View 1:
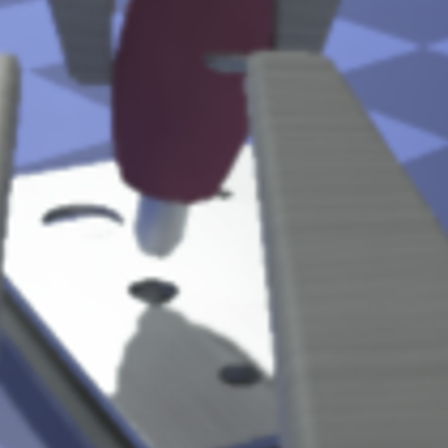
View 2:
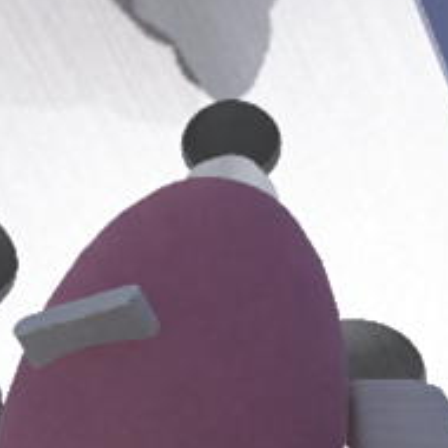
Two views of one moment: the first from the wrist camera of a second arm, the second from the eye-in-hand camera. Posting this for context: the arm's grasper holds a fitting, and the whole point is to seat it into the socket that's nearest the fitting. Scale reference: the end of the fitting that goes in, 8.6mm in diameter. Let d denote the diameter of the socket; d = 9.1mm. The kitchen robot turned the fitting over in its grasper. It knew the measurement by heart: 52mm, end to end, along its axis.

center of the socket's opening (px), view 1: x=153, y=290
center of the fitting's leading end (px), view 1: x=154, y=252
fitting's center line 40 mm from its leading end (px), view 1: x=201, y=11
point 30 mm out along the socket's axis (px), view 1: x=157, y=119
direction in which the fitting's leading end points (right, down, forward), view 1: [-0.18, 0.97, 0.17]
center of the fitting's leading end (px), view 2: x=233, y=181
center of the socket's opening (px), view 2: x=231, y=145
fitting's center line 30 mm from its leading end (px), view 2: x=179, y=411
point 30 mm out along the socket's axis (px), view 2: x=244, y=329
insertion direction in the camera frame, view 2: [-0.01, -0.52, 0.85]
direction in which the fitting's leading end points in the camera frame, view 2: [0.14, -0.58, 0.80]
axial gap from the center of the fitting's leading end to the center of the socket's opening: 7.1 mm
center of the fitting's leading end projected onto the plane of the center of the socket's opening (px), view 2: x=230, y=145
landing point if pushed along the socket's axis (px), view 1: x=153, y=291
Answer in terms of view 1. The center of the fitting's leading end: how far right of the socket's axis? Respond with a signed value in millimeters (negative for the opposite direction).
0.1
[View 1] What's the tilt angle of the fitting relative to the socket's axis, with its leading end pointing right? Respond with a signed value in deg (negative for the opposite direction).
-9
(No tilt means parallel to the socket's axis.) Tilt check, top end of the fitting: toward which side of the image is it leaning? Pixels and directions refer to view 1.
Right
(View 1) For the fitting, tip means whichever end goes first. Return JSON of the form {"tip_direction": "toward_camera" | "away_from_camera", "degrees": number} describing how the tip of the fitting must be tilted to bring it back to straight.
{"tip_direction": "away_from_camera", "degrees": 5}
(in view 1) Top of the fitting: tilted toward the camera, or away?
Away
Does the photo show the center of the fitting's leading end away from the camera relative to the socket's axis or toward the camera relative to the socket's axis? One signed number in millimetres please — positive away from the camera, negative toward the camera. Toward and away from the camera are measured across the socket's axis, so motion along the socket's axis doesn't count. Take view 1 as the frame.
-0.1
